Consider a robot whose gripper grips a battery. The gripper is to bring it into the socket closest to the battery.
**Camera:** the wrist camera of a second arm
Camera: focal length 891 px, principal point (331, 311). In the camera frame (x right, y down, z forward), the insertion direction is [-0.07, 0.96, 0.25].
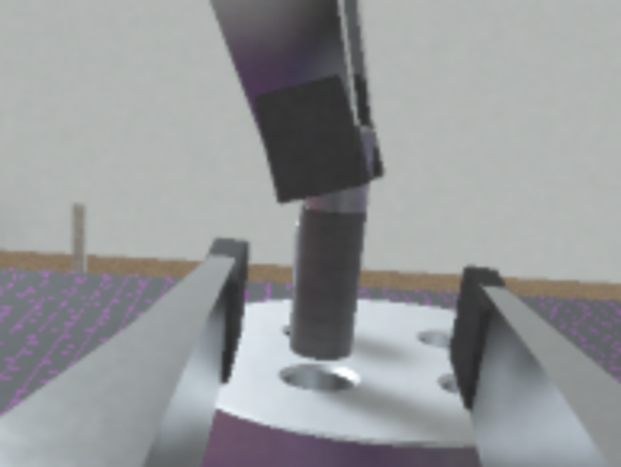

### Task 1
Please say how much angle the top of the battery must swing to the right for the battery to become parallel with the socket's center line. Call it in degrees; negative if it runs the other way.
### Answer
-1
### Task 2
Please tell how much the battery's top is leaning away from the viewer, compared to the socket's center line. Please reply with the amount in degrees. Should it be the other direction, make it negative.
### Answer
-3
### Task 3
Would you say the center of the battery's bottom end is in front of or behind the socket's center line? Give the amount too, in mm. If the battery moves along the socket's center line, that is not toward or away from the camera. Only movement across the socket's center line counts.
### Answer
Unclear from this view: somewhere between 9 mm in front and 1 mm behind. I'd look again from closer, or from another side.
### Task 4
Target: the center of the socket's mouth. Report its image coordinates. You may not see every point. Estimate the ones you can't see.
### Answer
(319, 376)
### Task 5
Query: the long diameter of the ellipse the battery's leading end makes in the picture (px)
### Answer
63 px
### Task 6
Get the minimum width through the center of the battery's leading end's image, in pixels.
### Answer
22 px
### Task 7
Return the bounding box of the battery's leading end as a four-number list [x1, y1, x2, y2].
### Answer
[289, 339, 351, 362]
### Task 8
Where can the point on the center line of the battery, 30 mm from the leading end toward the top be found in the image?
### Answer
(332, 219)
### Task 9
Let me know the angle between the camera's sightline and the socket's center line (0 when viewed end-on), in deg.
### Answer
71°
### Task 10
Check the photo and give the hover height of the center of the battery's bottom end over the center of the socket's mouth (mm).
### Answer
7 mm
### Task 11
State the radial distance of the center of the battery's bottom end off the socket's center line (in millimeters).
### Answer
1 mm
